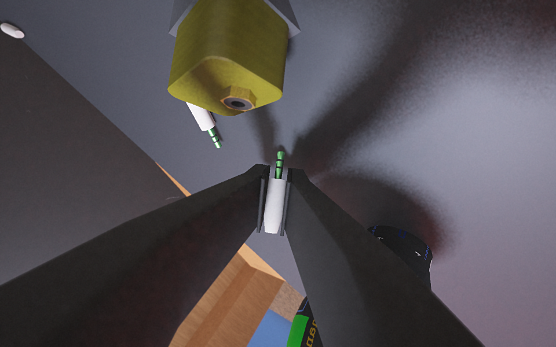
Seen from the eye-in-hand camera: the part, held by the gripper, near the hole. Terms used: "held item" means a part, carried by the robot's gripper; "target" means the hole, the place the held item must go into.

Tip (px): (281, 151)
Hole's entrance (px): (238, 104)
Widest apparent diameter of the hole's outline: 15 px
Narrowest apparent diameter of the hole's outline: 6 px
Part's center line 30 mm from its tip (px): (273, 214)
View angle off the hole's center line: 67°
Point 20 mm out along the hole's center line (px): (229, 170)
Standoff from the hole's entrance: 4 mm
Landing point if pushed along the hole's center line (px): (282, 144)

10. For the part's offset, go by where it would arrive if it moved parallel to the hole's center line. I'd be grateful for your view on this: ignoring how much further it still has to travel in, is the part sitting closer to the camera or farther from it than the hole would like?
farther

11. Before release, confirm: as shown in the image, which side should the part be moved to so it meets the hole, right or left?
Left

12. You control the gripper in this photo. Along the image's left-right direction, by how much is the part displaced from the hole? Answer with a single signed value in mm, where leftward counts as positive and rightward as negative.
-18 mm

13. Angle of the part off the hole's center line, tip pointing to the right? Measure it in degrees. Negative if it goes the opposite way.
2

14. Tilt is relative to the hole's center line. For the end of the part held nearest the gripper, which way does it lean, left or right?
left

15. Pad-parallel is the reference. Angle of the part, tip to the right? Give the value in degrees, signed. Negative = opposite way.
0

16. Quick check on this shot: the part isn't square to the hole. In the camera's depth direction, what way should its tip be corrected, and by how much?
Toward the camera, 2°

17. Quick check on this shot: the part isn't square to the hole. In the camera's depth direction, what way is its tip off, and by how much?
Away from the camera, 2°
